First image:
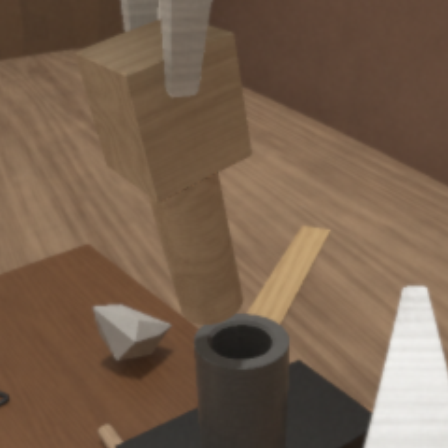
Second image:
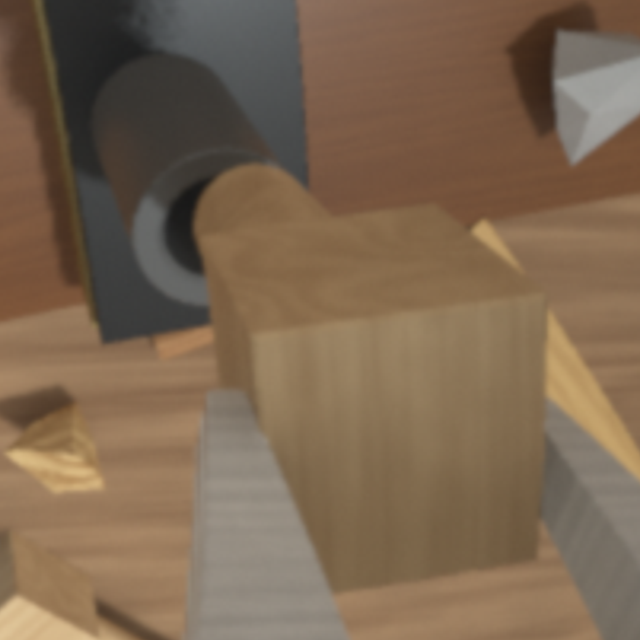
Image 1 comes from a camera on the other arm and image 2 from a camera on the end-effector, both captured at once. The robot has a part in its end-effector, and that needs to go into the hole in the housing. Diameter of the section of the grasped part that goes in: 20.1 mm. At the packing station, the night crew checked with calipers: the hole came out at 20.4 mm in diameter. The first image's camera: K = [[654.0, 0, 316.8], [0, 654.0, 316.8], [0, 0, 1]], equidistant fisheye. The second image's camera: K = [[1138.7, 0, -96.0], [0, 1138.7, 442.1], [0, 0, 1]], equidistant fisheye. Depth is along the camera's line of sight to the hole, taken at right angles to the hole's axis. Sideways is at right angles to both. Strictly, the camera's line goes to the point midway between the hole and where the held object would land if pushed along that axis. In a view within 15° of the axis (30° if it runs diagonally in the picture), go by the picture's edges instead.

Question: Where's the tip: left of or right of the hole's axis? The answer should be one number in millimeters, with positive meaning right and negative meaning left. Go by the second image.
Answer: +5.9
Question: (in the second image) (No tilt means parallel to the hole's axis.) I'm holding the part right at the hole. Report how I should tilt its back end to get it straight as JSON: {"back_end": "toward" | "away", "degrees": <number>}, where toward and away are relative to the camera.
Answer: {"back_end": "away", "degrees": 14}
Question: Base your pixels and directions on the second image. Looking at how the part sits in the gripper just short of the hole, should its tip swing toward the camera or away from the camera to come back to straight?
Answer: Its tip should swing 14° toward the camera.
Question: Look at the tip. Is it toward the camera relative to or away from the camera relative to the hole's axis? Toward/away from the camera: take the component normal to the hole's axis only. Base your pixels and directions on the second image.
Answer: Toward
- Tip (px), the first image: (211, 302)
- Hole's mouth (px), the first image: (241, 339)
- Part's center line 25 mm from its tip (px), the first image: (196, 238)
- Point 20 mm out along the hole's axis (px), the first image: (241, 286)
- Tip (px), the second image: (254, 224)
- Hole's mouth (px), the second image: (219, 230)
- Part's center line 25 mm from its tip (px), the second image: (285, 268)
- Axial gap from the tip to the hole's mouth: 16.4 mm
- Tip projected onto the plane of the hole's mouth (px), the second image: (230, 181)
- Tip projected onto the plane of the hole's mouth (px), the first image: (213, 345)
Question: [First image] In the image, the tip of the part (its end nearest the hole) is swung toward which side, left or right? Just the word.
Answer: right
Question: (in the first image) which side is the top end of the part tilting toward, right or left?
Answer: left
